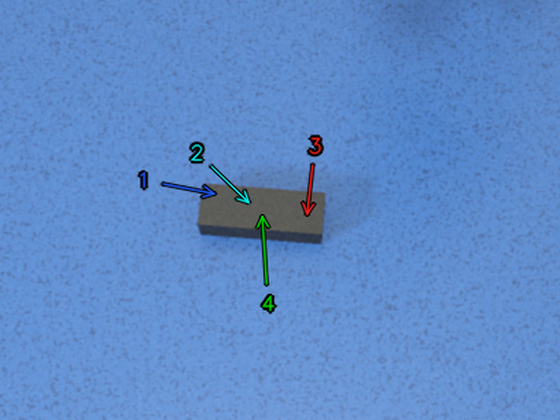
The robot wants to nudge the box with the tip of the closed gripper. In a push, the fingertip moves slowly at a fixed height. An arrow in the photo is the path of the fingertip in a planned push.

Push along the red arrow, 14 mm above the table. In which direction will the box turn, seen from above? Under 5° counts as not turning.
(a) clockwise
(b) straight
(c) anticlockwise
a

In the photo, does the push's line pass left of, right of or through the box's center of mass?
Right of it

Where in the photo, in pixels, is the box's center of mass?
(262, 213)

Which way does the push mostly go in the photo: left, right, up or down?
down

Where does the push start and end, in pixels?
From (312, 164) to (307, 214)
